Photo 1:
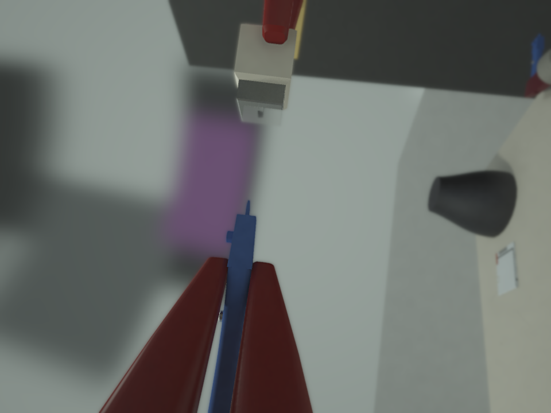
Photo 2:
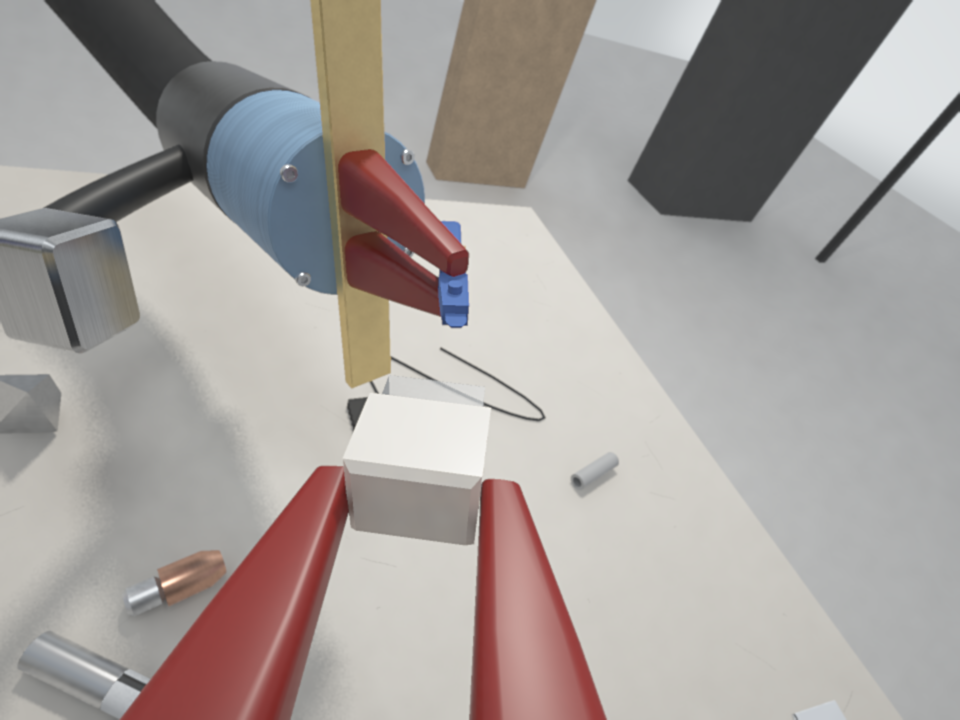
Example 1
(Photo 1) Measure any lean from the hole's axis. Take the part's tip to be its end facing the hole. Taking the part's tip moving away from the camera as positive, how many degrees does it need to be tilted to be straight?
-10.4°

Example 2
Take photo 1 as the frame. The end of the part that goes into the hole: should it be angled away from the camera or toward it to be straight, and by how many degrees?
Toward the camera, 10.4°
